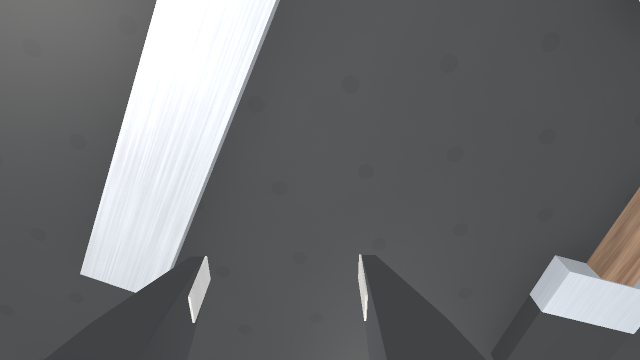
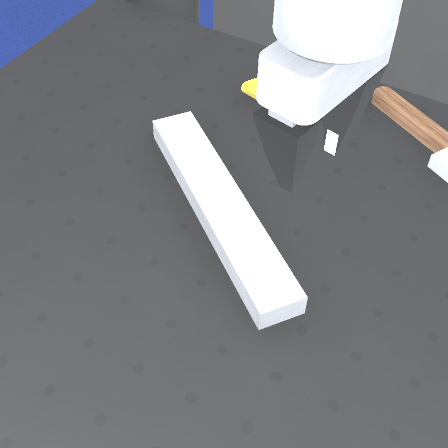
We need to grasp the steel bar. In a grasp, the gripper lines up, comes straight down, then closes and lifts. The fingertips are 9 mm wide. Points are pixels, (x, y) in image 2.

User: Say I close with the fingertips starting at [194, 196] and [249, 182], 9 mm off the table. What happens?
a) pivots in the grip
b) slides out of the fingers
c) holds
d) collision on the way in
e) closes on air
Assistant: d
